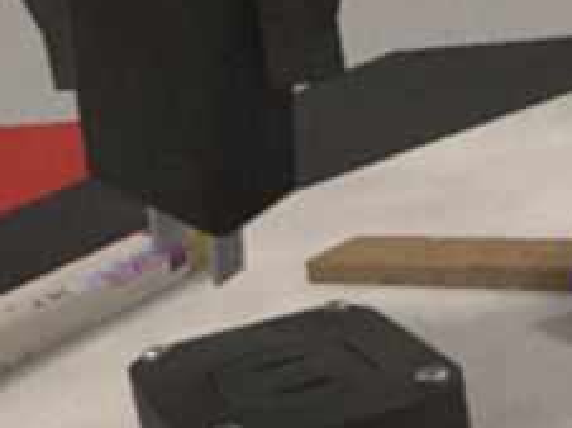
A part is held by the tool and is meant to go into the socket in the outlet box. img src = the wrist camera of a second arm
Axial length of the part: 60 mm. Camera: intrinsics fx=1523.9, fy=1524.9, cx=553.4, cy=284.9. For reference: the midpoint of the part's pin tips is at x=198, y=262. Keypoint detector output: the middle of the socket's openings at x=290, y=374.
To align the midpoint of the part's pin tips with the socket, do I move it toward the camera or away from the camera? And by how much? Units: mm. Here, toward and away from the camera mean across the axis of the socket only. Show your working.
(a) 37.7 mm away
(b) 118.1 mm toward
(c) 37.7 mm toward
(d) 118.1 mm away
Tip at x=198, y=262, socket at x=290, y=374
Gap along the axis ≈ 9.4 mm
Pushed straight in, it lands at x=210, y=316
Its miss has a component of 71.6 px away from the camera
Scale that way ≈ 1.9 px/mm
Offset = 71.6 / 1.9 = 37.7 mm
So: c
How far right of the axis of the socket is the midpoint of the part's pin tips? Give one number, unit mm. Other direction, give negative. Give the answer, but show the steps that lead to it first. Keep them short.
Tip at x=198, y=262, socket at x=290, y=374
Gap along the axis ≈ 9.4 mm
Pushed straight in, it lands at x=210, y=316
Its miss has a component of 67.4 px left
Scale that way ≈ 6.64 px/mm
Offset = 67.4 / 6.64 = 10.2 mm
So: -10.2
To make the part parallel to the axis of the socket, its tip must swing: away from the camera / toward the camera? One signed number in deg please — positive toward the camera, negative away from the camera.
+24
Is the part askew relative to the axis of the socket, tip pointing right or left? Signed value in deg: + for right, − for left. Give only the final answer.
-6
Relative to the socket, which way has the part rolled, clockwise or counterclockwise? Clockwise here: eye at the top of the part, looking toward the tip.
Counterclockwise
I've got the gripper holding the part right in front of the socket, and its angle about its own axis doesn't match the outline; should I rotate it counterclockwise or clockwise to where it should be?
Rotate it 31° clockwise.
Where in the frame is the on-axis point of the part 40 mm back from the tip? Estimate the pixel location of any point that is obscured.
x=181, y=47
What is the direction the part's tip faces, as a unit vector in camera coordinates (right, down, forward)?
[-0.08, 0.78, 0.62]
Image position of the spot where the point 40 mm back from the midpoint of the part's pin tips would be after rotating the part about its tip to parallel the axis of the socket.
x=148, y=16
